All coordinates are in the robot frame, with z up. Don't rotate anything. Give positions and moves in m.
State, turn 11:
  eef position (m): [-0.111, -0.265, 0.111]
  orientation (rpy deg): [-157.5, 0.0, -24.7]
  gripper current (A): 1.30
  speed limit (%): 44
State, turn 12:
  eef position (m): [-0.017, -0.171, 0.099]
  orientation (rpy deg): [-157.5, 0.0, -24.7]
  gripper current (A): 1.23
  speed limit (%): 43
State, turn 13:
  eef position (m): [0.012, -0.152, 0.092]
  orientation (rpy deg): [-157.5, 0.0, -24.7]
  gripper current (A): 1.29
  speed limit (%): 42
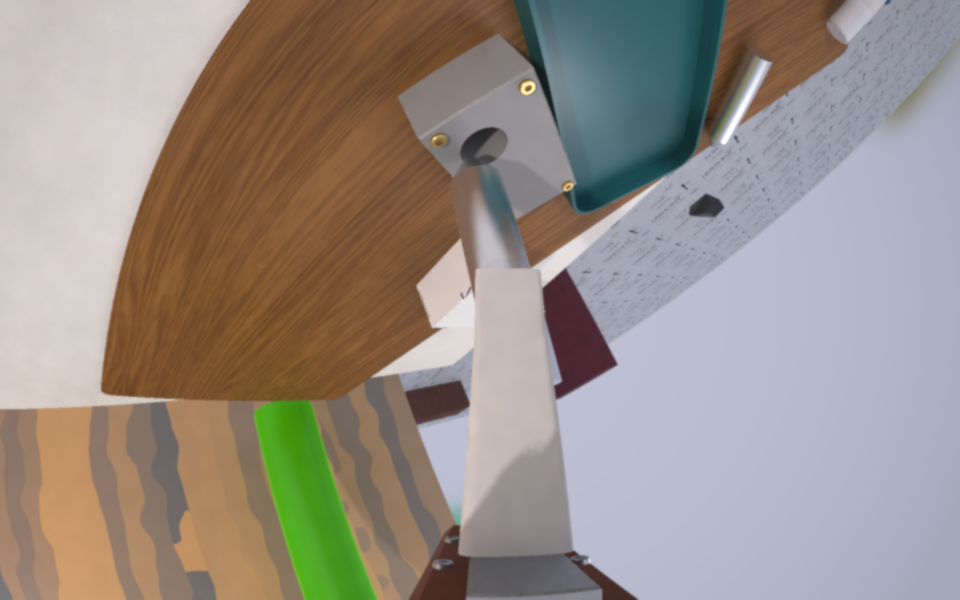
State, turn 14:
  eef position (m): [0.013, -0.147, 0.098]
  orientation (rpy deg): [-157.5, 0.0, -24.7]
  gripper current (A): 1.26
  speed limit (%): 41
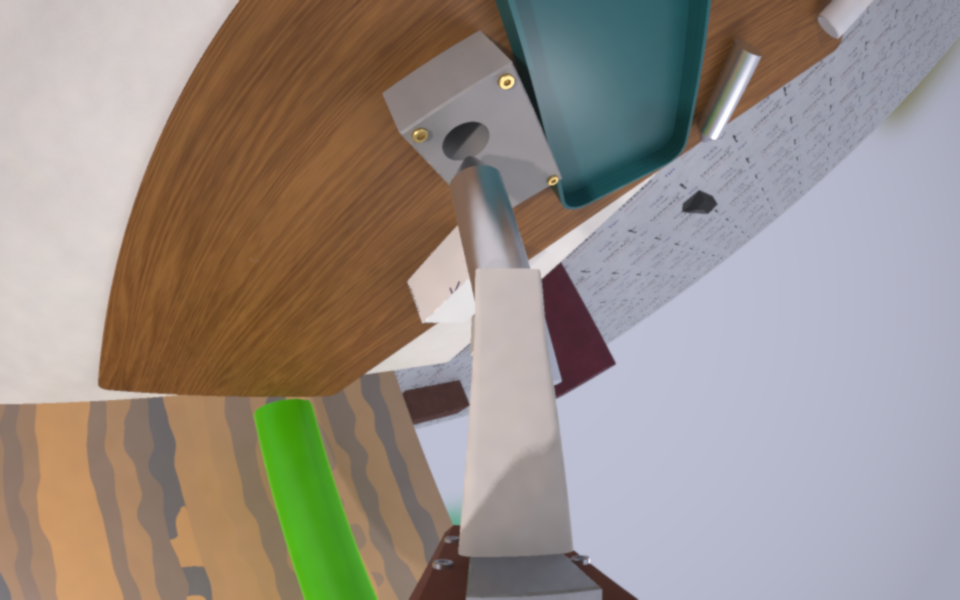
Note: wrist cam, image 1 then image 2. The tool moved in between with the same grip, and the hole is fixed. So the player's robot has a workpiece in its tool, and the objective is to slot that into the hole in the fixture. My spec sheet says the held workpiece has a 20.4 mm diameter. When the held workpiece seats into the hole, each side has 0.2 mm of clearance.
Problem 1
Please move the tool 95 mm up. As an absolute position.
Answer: [0.013, -0.147, 0.193]
